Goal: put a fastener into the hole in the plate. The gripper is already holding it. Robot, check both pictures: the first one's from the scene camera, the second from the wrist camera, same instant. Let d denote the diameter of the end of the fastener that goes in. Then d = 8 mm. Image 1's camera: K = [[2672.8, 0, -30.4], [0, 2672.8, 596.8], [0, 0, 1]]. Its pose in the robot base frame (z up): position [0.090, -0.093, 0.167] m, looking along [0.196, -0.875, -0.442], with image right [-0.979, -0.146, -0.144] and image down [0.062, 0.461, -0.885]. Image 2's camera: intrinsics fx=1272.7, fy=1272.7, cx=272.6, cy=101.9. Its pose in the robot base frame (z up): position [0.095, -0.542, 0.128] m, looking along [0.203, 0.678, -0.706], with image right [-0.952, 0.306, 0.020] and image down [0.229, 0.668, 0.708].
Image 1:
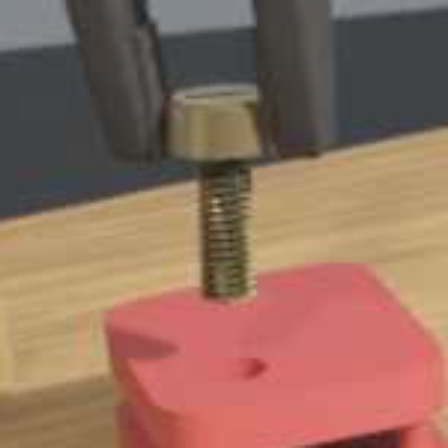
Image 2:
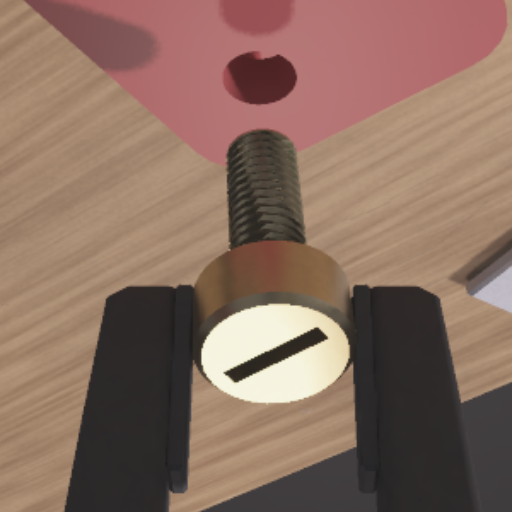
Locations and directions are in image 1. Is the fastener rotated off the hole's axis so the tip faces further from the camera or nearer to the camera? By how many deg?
nearer, 6 degrees

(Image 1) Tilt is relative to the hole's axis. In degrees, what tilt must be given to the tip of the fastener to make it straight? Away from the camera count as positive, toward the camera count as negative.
+6°

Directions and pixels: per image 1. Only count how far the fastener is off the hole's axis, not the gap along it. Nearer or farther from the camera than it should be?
nearer

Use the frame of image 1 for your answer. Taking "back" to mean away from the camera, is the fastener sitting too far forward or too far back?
too far forward

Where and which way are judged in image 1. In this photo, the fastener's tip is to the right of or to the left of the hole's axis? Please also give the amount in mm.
left, 0.2 mm
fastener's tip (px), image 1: [227, 297]
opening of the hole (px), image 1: [237, 369]
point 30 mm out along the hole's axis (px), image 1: [215, 167]
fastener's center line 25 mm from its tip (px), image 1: [222, 119]
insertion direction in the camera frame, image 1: [0.14, 0.89, 0.44]
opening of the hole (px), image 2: [259, 78]
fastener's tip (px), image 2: [261, 154]
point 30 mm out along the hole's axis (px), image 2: [263, 290]
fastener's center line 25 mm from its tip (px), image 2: [273, 327]
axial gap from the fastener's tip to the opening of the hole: 11.2 mm
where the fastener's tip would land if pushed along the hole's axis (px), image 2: [260, 82]
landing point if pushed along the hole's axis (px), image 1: [235, 371]
